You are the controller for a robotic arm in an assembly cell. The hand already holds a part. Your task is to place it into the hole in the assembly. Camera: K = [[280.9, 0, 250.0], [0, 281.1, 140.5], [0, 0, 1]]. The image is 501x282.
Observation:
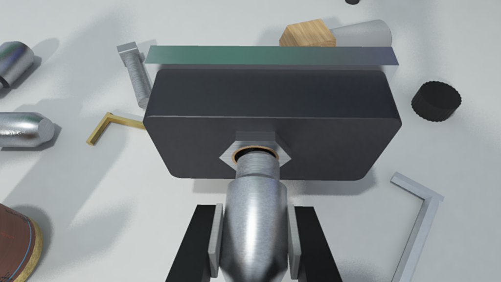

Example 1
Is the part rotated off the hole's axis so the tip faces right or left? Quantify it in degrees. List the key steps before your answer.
Tip at [258, 158]
30 mm back along its center line: [254, 230]
If it were straight, that would be at [258, 230]
The difference has a component of 3.3 px left
At about 2.77 px/mm, that's 3.3 / 2.77 = 1.2 mm
Its rear end leans asin(1.2 / 30) = 2° that way, so its tip points right
So: right, 2°

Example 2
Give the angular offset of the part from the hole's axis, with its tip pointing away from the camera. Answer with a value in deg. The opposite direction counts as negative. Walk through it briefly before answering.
Tip at [258, 158]
30 mm back along its center line: [254, 230]
If it were straight, that would be at [258, 230]
The difference has a component of 0.1 px away from the camera
At about 0.79 px/mm, that's 0.1 / 0.79 = 0.1 mm
Its rear end leans asin(0.1 / 30) = 0° that way
So: 0

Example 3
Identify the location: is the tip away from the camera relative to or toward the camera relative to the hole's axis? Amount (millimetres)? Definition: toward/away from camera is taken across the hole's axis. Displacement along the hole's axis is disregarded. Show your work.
Tip at [258, 158], hole at [255, 158]
Gap along the axis ≈ 1.3 mm
Pushed straight in, it lands at [258, 156]
Its miss has a component of 2.4 px toward the camera
Scale that way ≈ 1.19 px/mm
Offset = 2.4 / 1.19 = 2.0 mm
So: toward, 2.0 mm

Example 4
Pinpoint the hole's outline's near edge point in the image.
[255, 147]

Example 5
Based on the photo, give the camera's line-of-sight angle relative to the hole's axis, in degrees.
60°

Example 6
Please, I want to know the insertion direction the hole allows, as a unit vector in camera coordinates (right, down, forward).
[0.02, -0.83, 0.55]

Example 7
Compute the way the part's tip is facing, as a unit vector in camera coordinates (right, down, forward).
[0.06, -0.84, 0.55]

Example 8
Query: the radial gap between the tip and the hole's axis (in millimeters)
2.5 mm
